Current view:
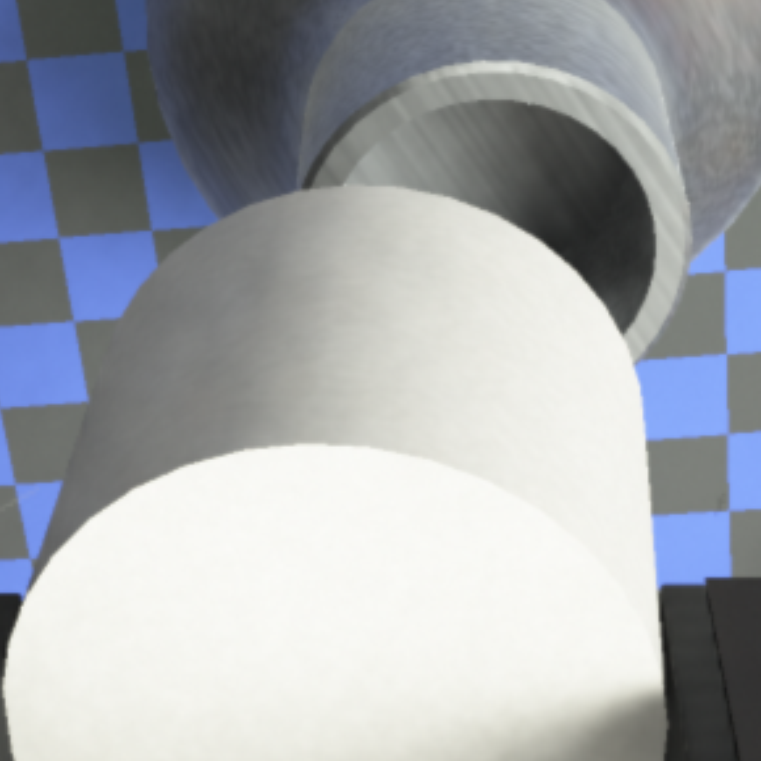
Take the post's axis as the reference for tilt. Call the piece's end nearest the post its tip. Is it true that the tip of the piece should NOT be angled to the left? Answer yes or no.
no
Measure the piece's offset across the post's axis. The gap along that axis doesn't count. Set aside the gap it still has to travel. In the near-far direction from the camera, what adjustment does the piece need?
Move it nearer the camera.
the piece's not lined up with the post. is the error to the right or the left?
to the left
